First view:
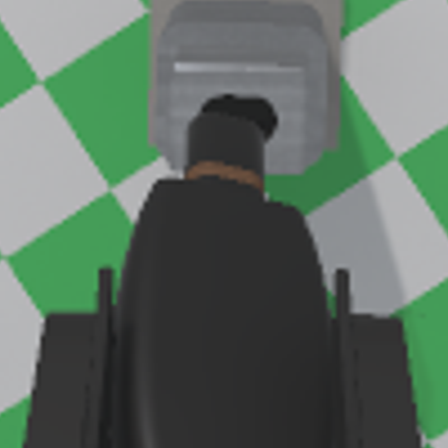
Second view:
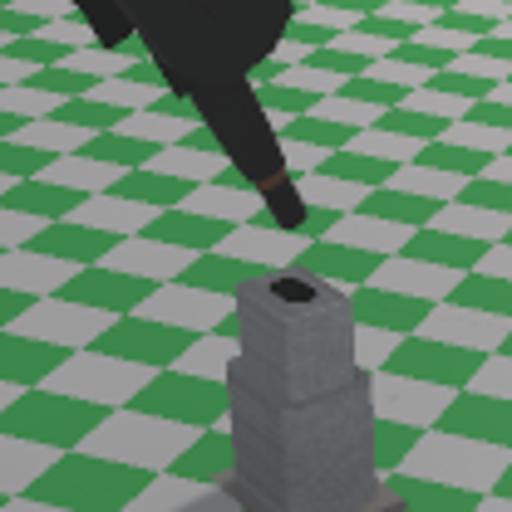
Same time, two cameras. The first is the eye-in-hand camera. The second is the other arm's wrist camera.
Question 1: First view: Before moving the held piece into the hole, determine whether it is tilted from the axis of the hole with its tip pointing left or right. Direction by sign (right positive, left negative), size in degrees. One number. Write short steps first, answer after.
Tip at (225, 133)
30 mm back along its center line: (222, 388)
If it were straight, that would be at (211, 222)
The difference has a component of 10.0 px right
At about 14.22 px/mm, that's 10.0 / 14.22 = 0.7 mm
Its back end leans asin(0.7 / 30) = 1° that way, so its tip points left
=> -1

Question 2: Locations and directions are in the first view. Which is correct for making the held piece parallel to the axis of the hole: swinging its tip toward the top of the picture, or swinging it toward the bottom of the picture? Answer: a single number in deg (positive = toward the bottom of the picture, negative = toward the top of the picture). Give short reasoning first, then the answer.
Tip at (225, 133)
30 mm back along its center line: (222, 388)
If it were straight, that would be at (211, 222)
The difference has a component of 177.6 px toward the bottom of the picture
At about 13.85 px/mm, that's 177.6 / 13.85 = 12.8 mm
Its back end leans asin(12.8 / 30) = 25° that way, so its tip points toward the top of the picture
=> 25

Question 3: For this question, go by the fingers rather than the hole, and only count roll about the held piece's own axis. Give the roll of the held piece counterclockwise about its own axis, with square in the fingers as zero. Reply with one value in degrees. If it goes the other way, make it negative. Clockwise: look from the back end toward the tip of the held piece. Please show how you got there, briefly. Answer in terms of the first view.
Across its tip, its midline runs from (187, 124) to (262, 143)
Square in the fingers, that would run from (186, 133) to (263, 134)
So it's rolled about 16° clockwise
=> -16

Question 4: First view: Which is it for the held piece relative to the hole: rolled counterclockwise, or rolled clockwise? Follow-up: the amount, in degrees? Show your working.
Across its tip, its midline runs from (187, 124) to (262, 143)
Matched to the hole, that would run from (186, 133) to (263, 134)
So it's rolled about 16° clockwise
=> 16 degrees clockwise
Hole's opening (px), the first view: (237, 120)
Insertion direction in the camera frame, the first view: [0.03, -0.11, 0.99]
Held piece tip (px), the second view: (290, 213)
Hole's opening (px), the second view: (293, 290)
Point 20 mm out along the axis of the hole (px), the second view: (283, 142)
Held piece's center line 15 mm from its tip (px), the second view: (239, 123)
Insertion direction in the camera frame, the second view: [-0.02, 0.84, 0.55]
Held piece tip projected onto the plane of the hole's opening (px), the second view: (295, 286)
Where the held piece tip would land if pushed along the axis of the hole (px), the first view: (228, 111)
